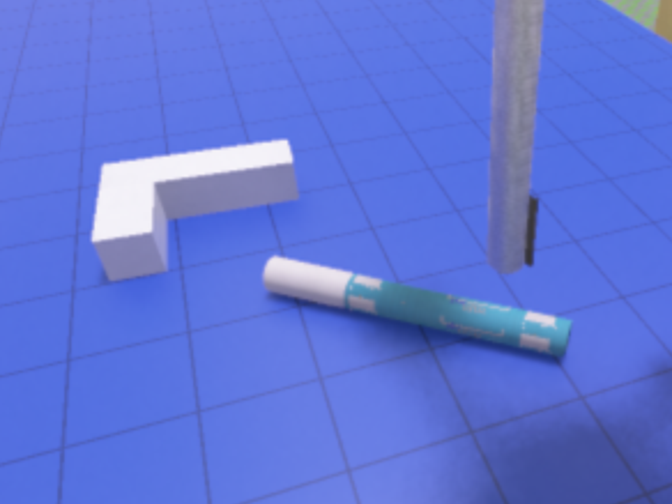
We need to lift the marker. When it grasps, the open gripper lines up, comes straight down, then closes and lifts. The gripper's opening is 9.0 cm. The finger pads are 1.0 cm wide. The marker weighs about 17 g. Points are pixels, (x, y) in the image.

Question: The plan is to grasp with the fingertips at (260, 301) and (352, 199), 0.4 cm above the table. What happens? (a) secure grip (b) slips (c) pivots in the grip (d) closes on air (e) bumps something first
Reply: a
